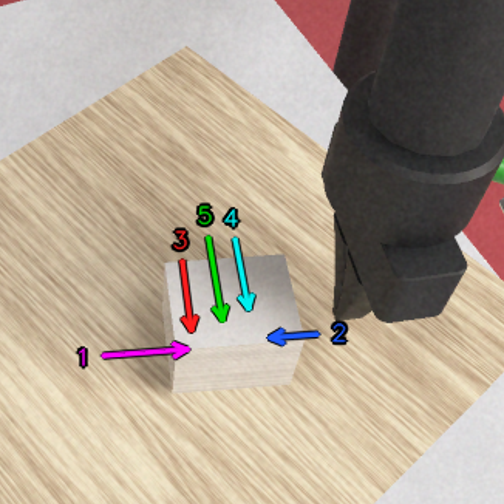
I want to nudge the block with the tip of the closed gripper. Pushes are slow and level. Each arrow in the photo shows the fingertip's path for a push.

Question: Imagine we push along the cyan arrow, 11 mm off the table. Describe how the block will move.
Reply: It slides, and turns clockwise by about 15° (seen from above).
